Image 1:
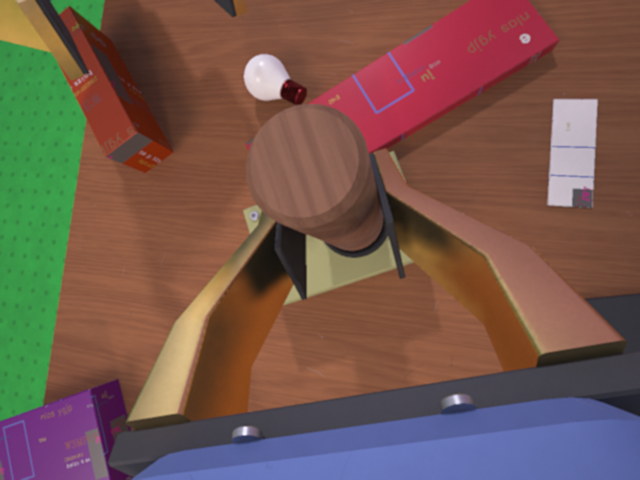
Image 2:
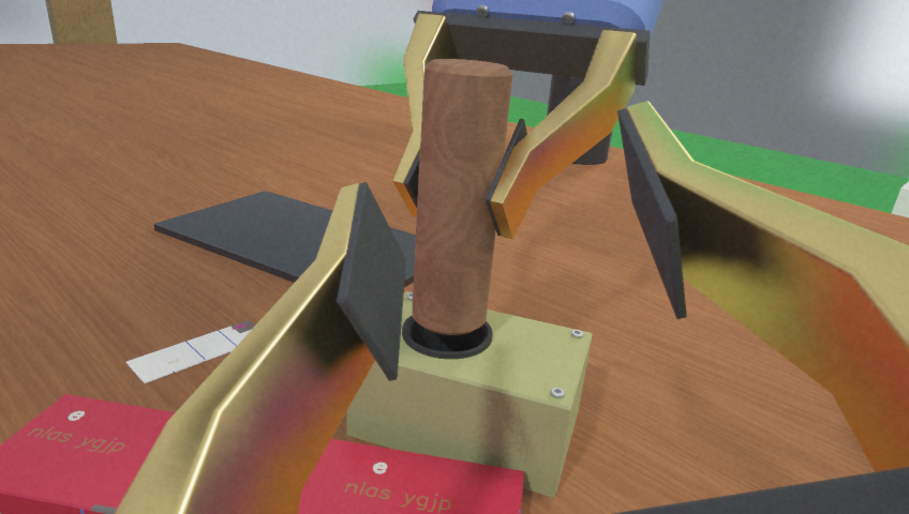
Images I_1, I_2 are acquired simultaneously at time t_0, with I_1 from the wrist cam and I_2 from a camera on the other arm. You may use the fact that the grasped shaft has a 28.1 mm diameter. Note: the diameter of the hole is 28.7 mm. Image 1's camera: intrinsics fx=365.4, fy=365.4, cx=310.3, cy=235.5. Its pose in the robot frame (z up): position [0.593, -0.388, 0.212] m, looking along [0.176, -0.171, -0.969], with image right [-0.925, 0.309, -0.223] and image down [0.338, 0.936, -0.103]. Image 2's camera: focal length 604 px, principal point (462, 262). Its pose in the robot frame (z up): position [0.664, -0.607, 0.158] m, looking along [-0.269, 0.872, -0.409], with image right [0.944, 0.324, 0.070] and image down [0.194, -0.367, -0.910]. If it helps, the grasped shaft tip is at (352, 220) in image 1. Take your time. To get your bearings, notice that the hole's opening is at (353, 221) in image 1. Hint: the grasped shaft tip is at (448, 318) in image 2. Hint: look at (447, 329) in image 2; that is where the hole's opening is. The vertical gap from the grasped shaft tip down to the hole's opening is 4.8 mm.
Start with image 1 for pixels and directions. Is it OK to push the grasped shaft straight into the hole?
Yes. It's lined up and straight, so slide it straight in.
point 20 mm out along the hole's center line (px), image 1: (348, 214)
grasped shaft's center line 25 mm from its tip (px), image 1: (344, 211)
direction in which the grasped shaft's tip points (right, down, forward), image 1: [0.23, 0.09, 0.97]
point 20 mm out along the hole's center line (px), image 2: (450, 282)
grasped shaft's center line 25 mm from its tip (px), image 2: (453, 258)
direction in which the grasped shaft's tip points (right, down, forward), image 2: [-0.08, 0.91, 0.40]
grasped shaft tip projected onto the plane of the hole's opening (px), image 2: (448, 329)
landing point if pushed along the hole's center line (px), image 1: (353, 221)
